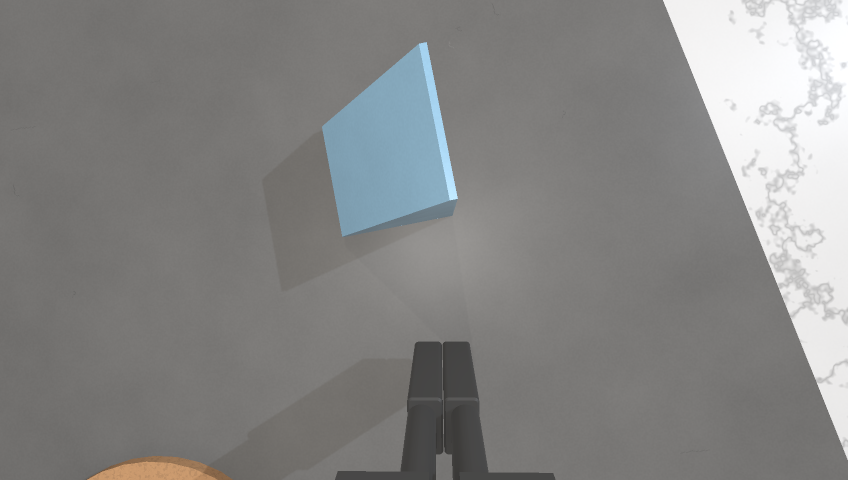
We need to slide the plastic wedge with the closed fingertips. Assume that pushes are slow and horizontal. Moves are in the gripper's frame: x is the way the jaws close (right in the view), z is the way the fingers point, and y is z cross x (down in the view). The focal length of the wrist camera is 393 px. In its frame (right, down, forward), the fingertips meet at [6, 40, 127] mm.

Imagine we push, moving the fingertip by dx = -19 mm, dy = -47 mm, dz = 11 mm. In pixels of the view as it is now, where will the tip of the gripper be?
[383, 216]

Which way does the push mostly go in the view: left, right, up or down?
up

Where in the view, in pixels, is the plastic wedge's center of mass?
[398, 158]

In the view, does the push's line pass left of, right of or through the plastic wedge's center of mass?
Left of it

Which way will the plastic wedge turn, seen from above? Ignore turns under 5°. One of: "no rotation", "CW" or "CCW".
CW
